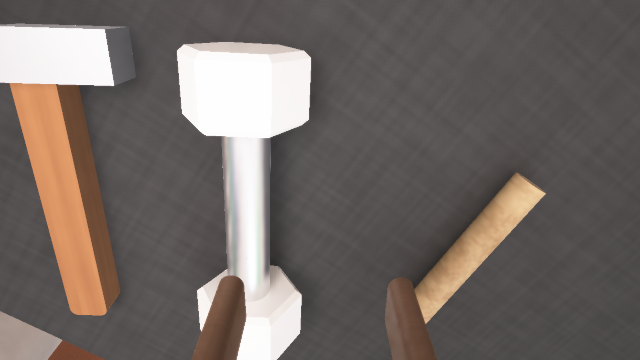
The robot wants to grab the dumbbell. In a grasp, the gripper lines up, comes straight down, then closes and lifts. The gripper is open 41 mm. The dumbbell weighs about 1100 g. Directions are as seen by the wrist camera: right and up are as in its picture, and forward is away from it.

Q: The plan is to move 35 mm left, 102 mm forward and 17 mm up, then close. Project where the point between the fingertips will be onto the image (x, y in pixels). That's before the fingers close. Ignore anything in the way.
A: (254, 213)

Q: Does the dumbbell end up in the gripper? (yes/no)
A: yes
